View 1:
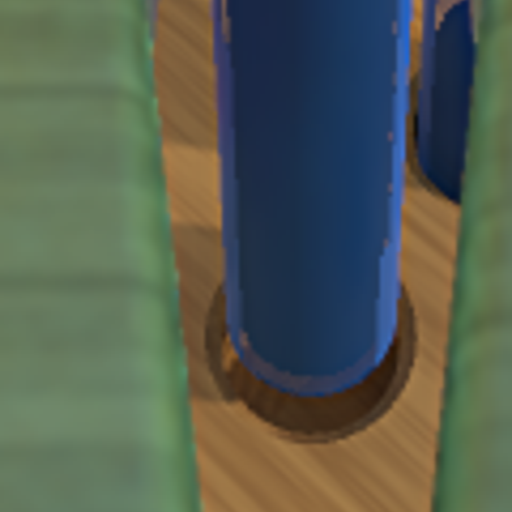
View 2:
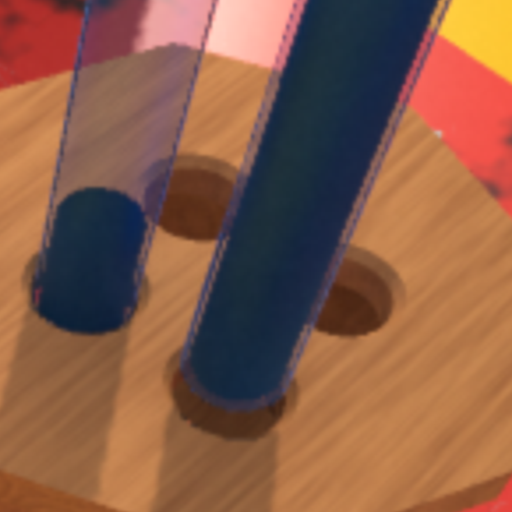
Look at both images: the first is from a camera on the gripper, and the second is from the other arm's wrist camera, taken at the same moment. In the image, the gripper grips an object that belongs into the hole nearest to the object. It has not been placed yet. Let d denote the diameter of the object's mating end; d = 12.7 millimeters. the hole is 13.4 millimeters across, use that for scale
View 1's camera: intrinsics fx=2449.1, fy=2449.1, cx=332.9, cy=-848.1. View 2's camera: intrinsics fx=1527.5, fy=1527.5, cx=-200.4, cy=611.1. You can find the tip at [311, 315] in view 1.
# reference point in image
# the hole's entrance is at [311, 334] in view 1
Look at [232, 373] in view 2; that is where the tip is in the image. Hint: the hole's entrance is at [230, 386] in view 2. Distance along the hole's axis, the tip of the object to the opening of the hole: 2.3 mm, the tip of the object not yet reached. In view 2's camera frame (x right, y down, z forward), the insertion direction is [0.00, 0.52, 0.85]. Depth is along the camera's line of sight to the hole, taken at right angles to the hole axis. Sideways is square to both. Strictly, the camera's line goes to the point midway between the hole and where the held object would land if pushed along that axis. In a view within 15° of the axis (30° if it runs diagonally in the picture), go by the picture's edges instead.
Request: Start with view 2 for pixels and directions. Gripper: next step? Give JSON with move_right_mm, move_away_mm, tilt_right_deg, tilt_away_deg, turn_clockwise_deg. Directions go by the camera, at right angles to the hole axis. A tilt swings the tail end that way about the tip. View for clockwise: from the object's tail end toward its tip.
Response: {"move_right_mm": 0.3, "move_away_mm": 0.1, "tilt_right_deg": 0, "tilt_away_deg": 0, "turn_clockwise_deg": 0}
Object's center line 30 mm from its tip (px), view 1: [311, 100]
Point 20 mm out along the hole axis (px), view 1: [310, 198]
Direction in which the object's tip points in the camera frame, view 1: [-0.01, 0.78, 0.63]
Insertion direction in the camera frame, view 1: [0.00, 0.78, 0.63]
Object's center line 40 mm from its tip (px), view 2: [337, 92]
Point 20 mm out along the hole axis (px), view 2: [276, 264]
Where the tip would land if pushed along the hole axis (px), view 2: [228, 386]
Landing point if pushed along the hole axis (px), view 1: [311, 330]
